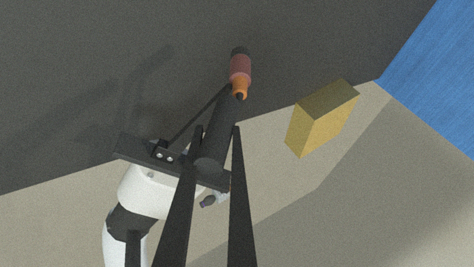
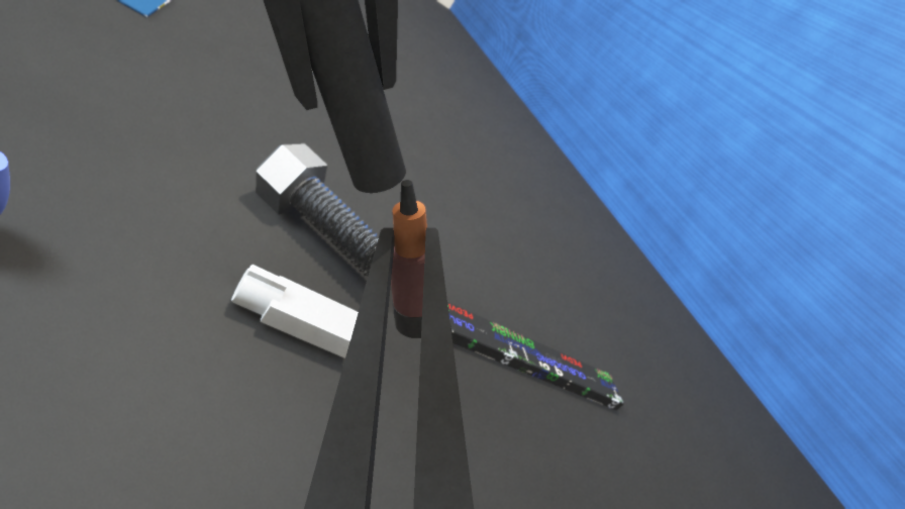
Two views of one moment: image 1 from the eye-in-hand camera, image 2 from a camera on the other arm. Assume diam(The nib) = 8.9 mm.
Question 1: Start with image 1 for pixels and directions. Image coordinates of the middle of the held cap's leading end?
[228, 104]
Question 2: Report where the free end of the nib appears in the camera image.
[239, 104]
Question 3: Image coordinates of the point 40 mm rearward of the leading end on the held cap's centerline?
[211, 157]
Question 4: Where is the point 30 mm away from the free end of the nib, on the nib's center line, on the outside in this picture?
[238, 146]
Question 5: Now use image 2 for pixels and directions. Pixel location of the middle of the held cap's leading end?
[379, 177]
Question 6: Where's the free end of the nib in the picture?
[406, 183]
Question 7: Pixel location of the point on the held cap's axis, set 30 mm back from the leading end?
[339, 50]
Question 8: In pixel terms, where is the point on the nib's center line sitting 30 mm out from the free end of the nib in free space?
[397, 58]
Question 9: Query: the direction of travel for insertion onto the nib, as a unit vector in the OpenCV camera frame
[0.01, 0.74, 0.67]
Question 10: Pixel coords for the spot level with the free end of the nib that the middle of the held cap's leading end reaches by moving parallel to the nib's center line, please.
[380, 186]
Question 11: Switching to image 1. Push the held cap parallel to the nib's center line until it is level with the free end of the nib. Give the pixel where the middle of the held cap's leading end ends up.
[228, 101]
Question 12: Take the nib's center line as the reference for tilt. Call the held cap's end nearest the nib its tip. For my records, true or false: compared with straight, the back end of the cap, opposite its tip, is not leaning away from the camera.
True
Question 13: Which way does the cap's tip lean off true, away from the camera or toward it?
Away
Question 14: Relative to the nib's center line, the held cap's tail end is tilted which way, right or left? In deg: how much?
Left, 8 degrees
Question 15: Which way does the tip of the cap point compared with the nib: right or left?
Right
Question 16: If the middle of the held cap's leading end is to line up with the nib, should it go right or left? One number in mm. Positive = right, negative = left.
5.8
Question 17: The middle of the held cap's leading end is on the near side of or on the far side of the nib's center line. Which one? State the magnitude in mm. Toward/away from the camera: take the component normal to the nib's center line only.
Near side, 1.8 mm
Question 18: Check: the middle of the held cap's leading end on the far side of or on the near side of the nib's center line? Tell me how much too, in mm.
Near side, 1.8 mm
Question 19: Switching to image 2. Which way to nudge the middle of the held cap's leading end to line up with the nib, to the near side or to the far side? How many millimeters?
Far side, 0.4 mm
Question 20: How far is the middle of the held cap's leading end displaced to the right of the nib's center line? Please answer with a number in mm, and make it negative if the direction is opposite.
-6.0
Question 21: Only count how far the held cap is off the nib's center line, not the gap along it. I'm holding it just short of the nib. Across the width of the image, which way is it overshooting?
To the left.
